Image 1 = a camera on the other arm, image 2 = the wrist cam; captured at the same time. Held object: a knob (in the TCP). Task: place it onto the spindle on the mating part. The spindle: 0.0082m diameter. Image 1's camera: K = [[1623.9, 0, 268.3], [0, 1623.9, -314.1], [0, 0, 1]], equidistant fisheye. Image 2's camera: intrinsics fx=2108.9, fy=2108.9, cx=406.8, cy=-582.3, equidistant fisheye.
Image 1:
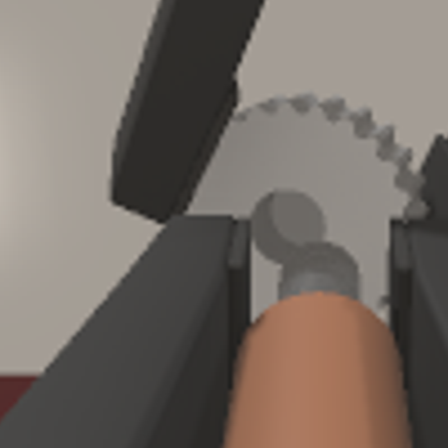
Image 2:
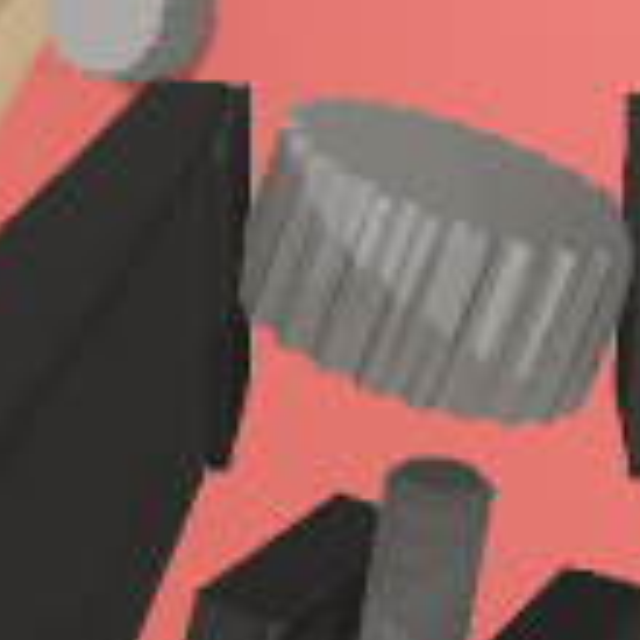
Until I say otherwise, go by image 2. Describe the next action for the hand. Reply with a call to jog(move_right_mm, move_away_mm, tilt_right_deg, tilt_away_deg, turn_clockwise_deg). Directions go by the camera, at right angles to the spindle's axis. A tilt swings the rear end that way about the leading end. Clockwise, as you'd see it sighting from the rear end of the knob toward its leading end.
jog(4.1, 0.6, -12, -1, 0)
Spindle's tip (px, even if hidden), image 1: x=319, y=276
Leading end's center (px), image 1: x=287, y=227
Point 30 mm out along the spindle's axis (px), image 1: x=320, y=202
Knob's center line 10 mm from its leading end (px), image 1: x=305, y=212
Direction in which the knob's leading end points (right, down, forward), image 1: [-0.21, -0.15, -0.96]
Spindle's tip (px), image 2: x=441, y=474
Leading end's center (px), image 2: x=406, y=334
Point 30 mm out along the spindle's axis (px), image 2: x=500, y=97
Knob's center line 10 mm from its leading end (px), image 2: x=454, y=213
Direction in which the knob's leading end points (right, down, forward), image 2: [-0.34, 0.94, -0.06]
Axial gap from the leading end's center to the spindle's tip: 11.2 mm
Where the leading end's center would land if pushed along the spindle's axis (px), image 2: x=386, y=469
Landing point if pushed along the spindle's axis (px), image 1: x=284, y=257
